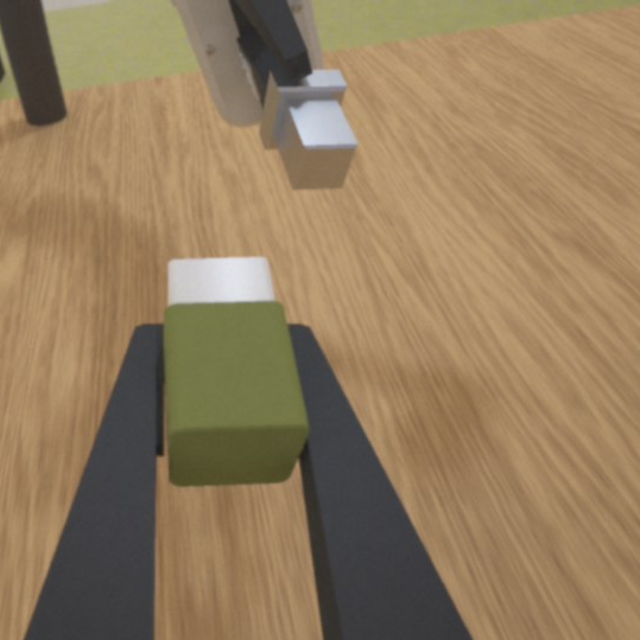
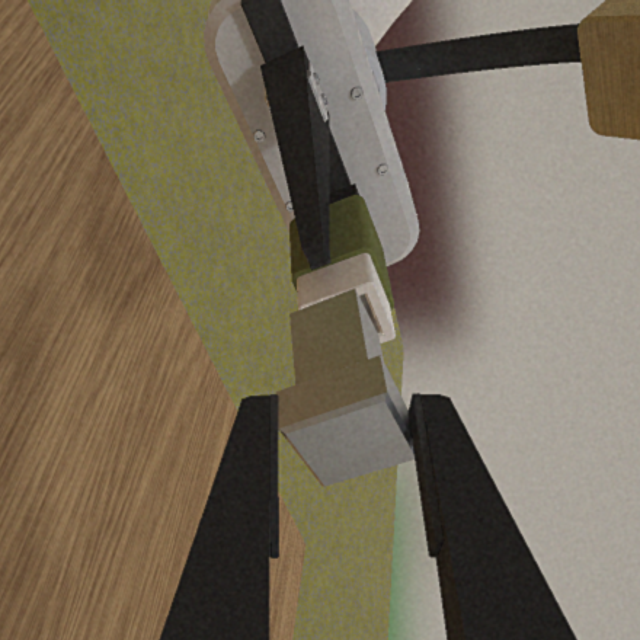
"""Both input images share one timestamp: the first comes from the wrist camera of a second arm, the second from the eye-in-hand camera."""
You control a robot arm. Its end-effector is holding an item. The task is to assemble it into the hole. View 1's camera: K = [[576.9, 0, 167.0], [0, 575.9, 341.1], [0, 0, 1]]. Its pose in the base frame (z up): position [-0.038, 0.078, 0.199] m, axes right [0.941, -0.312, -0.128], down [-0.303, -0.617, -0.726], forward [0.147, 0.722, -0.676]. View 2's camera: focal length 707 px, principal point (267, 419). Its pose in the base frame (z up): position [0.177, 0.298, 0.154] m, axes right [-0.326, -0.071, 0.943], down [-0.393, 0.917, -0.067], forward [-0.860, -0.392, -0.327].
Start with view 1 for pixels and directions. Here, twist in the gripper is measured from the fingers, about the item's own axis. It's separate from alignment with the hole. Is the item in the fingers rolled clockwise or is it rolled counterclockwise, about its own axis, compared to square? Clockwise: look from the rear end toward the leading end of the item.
Counterclockwise
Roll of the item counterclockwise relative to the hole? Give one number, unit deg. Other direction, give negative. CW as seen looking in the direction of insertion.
+2
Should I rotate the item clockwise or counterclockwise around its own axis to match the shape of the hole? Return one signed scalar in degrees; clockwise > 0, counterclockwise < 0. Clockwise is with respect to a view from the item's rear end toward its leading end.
+2
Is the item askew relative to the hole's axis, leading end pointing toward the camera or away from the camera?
Away
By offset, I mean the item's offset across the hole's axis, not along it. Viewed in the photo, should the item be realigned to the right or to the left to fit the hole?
Left
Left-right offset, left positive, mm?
-34.9 mm
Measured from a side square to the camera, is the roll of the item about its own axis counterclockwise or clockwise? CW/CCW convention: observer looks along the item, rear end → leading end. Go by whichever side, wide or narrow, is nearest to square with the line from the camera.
Counterclockwise
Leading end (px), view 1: (324, 169)
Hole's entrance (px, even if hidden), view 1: (214, 290)
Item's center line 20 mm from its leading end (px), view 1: (308, 128)
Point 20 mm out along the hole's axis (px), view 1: (208, 236)
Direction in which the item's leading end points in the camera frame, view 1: [0.10, 0.80, -0.59]
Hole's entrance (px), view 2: (347, 324)
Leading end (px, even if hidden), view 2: (334, 322)
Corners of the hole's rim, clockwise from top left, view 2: (313, 313), (364, 295), (381, 334), (332, 350)
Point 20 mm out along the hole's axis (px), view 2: (353, 369)
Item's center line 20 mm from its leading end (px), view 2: (344, 387)
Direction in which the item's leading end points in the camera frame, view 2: [-0.04, -0.76, 0.64]
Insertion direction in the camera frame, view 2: [-0.01, -0.73, 0.68]
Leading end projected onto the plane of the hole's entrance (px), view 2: (323, 223)
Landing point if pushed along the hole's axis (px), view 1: (358, 272)
